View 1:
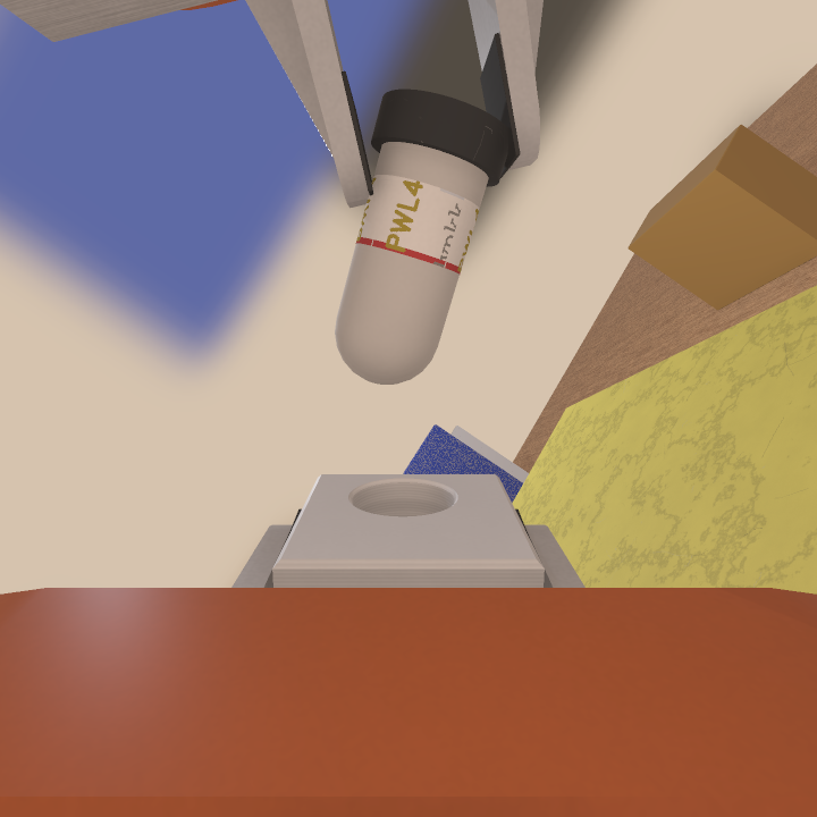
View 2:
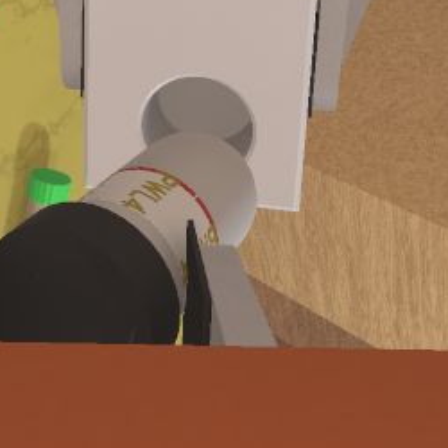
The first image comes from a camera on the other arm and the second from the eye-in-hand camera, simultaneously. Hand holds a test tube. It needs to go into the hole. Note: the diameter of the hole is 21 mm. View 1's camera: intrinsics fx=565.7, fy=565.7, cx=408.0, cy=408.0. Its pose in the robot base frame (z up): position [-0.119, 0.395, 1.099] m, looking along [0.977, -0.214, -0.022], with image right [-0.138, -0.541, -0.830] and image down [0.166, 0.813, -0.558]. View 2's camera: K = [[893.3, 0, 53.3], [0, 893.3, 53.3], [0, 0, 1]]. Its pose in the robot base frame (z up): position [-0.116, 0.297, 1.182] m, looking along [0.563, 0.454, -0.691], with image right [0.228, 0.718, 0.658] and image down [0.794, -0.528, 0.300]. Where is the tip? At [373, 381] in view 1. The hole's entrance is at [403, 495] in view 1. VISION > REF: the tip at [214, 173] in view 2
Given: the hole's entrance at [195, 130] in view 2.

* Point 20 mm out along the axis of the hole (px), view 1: [403, 399]
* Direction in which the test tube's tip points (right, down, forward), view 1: [-0.28, 0.94, 0.19]
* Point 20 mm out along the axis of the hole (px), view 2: [182, 173]
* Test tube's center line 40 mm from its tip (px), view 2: [95, 287]
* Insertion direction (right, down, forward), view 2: [0.26, -0.28, 0.92]
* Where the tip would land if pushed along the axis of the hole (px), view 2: [226, 121]
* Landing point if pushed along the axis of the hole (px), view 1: [375, 499]

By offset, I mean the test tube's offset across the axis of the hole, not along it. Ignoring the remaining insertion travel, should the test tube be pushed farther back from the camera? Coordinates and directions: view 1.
Yes.

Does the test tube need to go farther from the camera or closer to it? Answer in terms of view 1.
Farther from the camera, by 2.1 mm.

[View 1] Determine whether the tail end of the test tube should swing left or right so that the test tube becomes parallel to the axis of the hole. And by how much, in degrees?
Left, 16°

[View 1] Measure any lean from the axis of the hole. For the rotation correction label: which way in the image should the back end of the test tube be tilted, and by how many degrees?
Left, 16°

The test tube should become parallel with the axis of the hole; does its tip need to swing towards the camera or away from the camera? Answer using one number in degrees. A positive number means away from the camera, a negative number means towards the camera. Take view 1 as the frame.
-1
